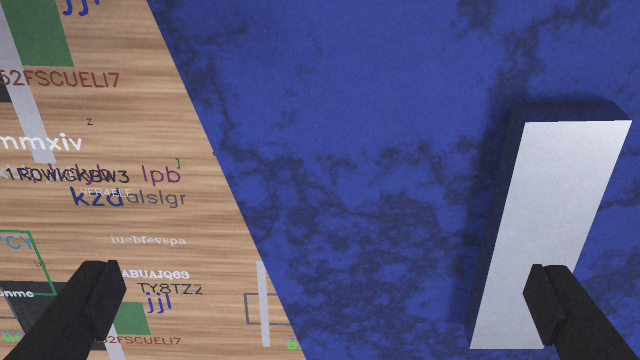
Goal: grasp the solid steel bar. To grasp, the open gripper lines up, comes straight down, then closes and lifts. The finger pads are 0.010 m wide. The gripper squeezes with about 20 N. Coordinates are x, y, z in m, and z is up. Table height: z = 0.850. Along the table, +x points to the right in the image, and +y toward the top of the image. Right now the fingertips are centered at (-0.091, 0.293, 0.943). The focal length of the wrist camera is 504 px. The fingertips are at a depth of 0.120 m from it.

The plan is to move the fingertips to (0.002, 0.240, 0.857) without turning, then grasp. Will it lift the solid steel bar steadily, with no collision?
Yes.

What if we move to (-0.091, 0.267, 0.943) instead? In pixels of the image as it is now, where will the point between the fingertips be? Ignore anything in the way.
(323, 343)

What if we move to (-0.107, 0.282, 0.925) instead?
(269, 255)
